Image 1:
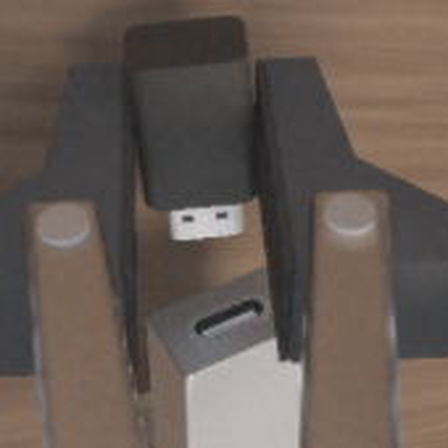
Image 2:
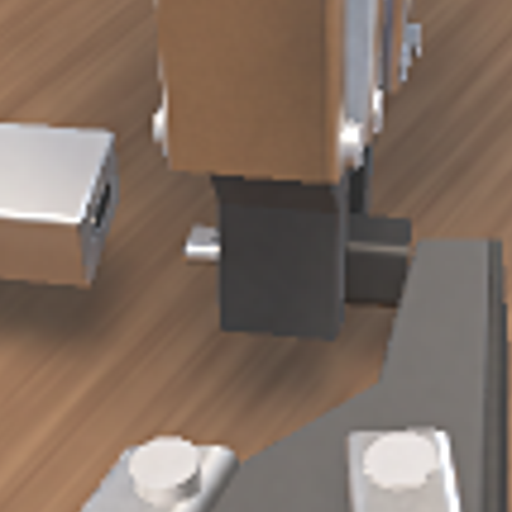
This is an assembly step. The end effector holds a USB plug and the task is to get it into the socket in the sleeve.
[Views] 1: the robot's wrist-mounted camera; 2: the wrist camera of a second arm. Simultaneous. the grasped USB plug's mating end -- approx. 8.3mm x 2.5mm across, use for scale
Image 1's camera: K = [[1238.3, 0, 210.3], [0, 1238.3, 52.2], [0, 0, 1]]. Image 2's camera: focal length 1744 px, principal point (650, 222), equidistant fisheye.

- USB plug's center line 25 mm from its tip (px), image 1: (186, 49)
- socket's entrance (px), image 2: (101, 208)
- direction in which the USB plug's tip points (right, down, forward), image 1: [0.08, 0.80, 0.59]

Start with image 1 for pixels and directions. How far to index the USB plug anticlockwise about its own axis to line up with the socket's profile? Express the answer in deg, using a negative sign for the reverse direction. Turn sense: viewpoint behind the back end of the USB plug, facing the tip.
25.1
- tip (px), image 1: (206, 231)
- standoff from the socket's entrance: 10.0 mm
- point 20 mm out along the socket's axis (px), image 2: (270, 223)
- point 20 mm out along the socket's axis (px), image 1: (228, 189)

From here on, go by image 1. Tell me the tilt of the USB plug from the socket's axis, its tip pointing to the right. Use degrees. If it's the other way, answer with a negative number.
3.9

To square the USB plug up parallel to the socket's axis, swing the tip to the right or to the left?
left

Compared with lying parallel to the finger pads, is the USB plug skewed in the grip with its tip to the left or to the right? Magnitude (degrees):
right, 4.8°
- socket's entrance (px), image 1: (229, 318)

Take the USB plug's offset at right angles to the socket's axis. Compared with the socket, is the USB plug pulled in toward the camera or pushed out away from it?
Pushed out

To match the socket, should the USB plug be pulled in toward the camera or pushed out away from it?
Pulled in
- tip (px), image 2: (188, 243)
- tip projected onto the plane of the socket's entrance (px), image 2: (106, 236)
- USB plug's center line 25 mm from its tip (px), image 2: (401, 262)
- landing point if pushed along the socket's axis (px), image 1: (208, 292)
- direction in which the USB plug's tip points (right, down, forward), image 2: [-0.99, -0.09, -0.14]
